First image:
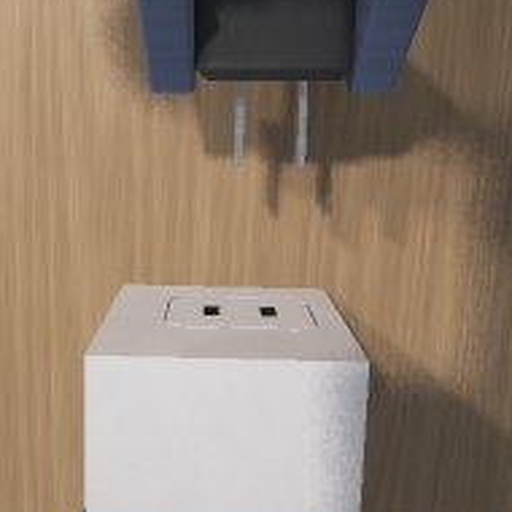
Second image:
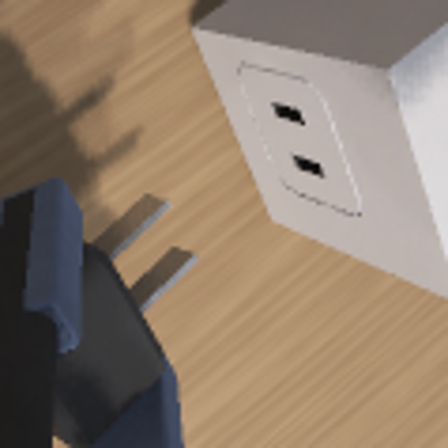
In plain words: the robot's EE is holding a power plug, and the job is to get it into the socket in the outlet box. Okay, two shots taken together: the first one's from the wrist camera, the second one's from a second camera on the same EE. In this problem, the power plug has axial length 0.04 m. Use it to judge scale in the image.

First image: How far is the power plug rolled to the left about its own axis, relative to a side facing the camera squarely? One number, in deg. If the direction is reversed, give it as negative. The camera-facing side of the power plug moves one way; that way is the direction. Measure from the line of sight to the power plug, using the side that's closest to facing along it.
-4
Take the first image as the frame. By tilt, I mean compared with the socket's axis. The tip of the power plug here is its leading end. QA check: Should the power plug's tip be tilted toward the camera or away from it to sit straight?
The tip should be tilted 6° toward the camera.
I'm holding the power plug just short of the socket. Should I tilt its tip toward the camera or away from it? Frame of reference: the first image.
Toward the camera.
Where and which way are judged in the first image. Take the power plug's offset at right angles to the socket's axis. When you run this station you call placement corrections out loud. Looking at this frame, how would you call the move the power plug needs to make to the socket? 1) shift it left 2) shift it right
1
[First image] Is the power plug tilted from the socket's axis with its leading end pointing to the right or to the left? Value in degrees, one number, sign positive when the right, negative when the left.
1
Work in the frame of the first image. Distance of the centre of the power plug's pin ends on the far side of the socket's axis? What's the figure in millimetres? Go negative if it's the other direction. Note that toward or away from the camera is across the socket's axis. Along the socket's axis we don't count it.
-3.6
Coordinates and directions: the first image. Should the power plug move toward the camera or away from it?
away
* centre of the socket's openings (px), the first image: [239, 311]
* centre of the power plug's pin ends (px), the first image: [269, 165]
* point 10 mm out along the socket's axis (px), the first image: [241, 267]
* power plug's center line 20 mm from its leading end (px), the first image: [271, 66]
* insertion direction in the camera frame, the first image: [-0.02, 0.98, 0.17]
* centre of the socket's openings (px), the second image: [298, 140]
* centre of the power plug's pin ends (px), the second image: [173, 225]
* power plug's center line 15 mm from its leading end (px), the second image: [115, 280]
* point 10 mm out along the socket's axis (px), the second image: [261, 169]
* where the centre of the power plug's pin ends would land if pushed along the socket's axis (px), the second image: [303, 123]
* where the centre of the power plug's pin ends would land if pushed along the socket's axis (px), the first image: [263, 316]
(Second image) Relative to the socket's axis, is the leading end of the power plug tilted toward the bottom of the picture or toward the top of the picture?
up
